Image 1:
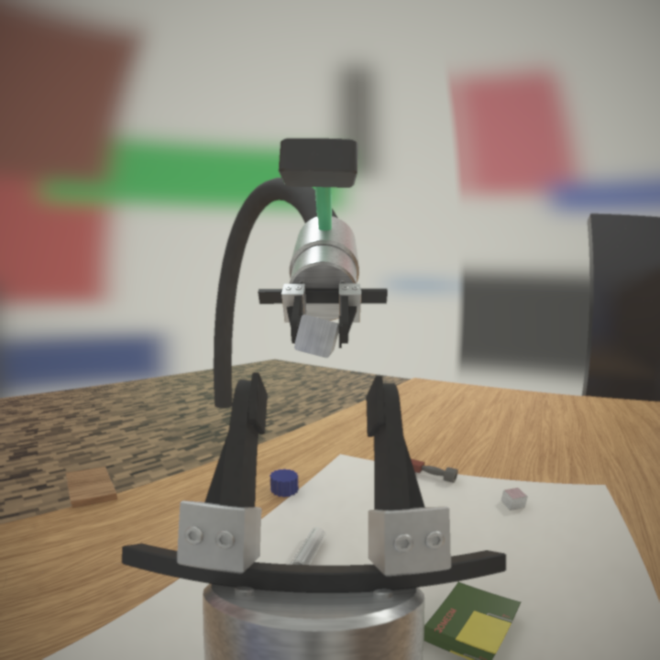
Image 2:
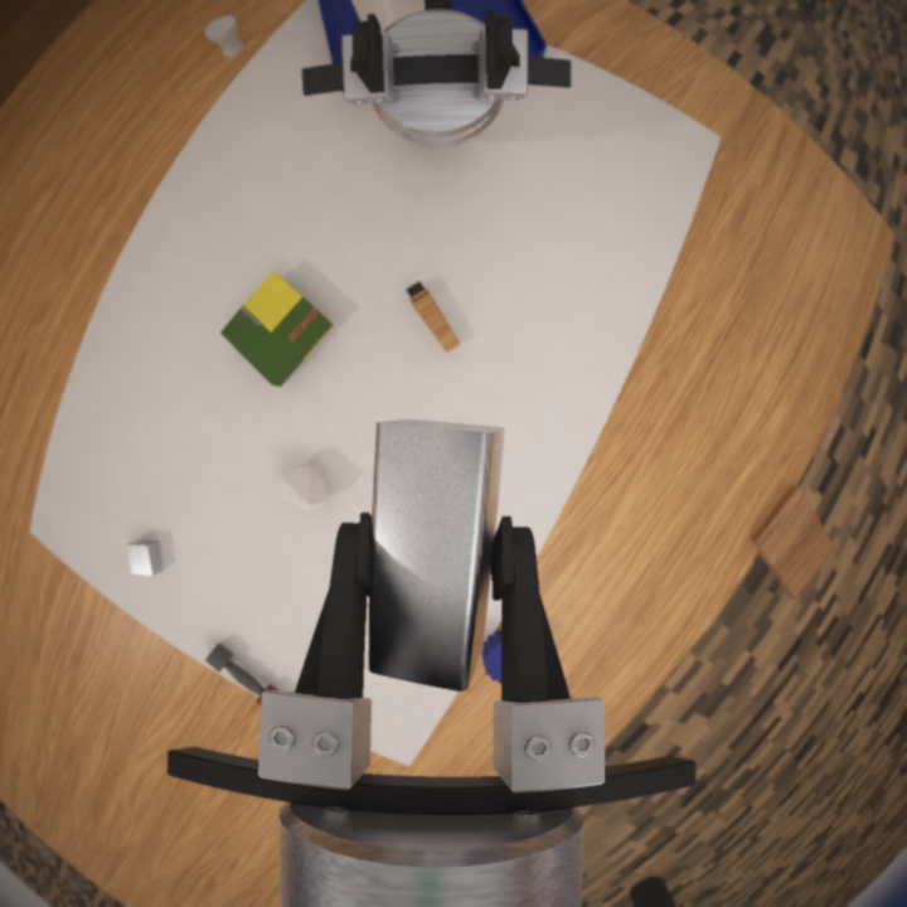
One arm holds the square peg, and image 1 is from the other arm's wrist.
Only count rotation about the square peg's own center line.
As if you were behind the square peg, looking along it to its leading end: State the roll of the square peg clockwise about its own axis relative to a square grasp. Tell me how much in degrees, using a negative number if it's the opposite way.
-14
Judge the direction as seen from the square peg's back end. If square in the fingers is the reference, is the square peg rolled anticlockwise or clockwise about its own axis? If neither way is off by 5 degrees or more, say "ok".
Anticlockwise
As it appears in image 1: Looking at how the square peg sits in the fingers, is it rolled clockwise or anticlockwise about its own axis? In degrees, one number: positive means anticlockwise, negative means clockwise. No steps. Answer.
-14
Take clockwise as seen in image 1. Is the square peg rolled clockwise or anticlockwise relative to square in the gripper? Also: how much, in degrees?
14 degrees clockwise
